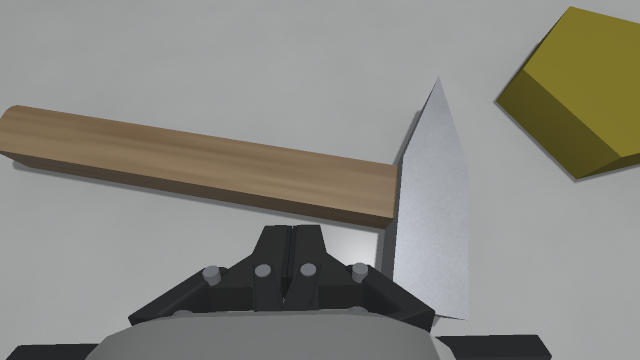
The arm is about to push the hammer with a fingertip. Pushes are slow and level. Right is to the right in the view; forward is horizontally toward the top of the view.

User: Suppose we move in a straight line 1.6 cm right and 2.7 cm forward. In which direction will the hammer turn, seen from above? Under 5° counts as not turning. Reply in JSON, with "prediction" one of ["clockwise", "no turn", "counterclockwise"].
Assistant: {"prediction": "clockwise"}
